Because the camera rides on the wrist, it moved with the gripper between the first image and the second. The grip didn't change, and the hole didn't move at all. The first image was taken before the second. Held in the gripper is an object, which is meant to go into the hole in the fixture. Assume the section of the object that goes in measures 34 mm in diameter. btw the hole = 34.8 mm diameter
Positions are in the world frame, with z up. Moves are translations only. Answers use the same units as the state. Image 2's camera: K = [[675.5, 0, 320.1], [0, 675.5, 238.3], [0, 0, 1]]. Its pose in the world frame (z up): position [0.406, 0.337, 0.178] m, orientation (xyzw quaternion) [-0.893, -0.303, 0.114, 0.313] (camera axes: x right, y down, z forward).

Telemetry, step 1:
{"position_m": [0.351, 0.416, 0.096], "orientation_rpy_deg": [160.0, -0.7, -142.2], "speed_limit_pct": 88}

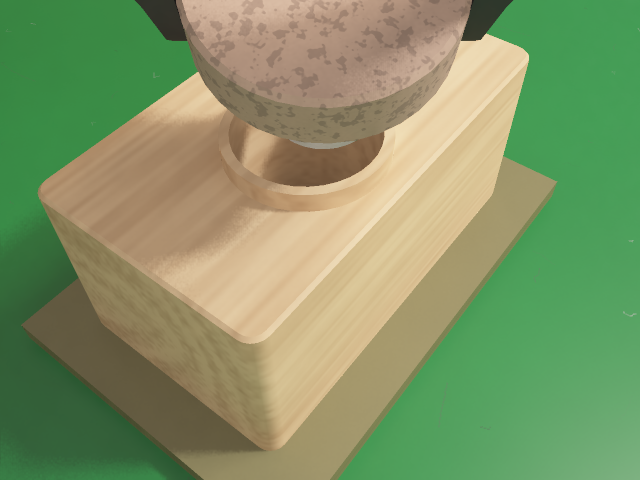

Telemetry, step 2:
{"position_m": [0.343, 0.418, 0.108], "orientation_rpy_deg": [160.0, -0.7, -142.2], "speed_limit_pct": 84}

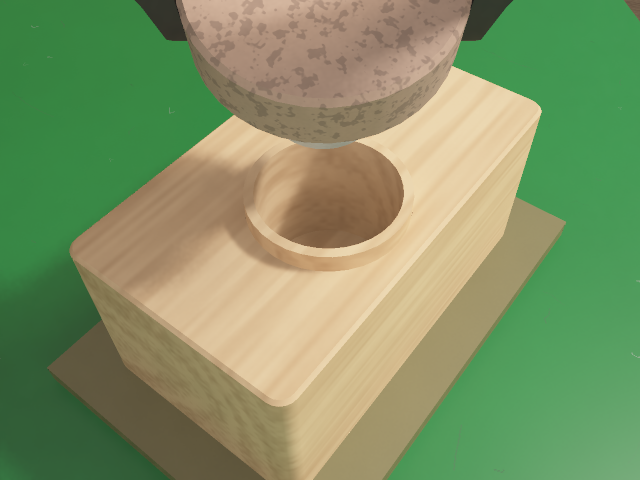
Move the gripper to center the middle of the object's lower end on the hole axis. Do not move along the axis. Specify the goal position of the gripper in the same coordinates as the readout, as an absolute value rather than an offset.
[0.347, 0.414, 0.108]
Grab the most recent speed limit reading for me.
84%
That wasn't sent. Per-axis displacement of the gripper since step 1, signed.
[-0.008, 0.002, 0.012]
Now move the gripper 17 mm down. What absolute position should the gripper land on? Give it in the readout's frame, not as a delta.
[0.343, 0.418, 0.091]
